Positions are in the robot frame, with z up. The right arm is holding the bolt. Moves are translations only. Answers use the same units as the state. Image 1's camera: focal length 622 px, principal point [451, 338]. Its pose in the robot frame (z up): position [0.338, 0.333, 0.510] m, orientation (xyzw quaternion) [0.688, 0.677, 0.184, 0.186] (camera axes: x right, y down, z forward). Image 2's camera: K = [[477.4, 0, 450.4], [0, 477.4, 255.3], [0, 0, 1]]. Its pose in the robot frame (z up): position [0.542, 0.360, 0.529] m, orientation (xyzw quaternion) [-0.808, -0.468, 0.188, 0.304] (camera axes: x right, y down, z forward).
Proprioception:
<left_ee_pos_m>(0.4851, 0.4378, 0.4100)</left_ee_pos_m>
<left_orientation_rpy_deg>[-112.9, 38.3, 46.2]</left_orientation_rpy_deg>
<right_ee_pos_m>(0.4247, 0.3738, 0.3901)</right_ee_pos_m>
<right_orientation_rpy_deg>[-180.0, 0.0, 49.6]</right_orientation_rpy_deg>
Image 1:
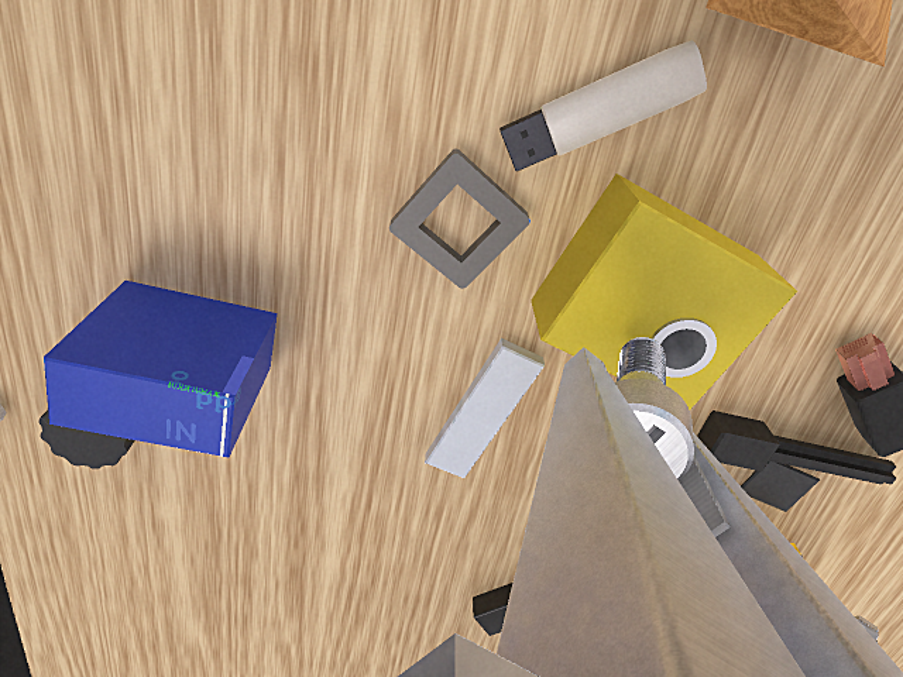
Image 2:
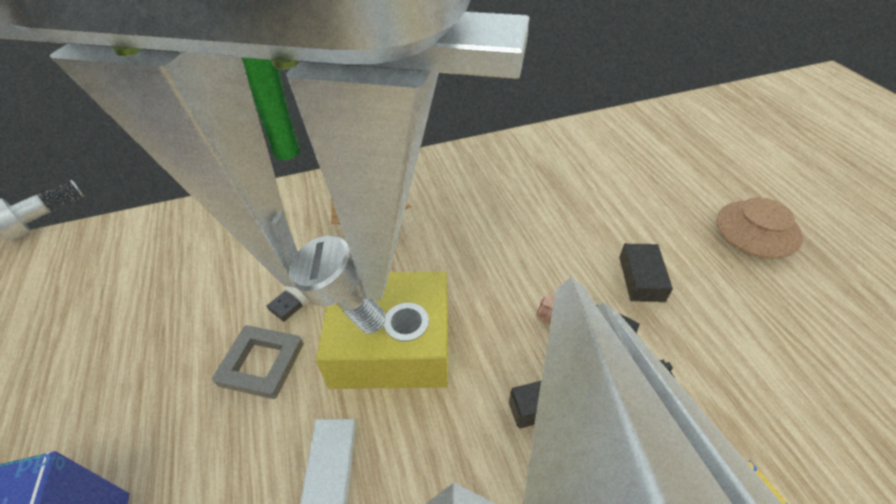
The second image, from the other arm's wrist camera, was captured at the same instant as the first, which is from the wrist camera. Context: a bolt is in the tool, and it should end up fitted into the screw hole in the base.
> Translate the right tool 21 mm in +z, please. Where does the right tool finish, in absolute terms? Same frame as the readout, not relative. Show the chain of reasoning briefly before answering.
Now at (0.4247, 0.3738, 0.3901)
Move by (0.0000, 0.0000, 0.0210)
x: 0.4247 + 0.0000 = 0.4247
y: 0.3738 + 0.0000 = 0.3738
z: 0.3901 + 0.0210 = 0.4111
So: (0.4247, 0.3738, 0.4111)

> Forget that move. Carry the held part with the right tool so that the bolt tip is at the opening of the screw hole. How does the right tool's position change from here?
(0.0024, 0.0133, -0.0066)
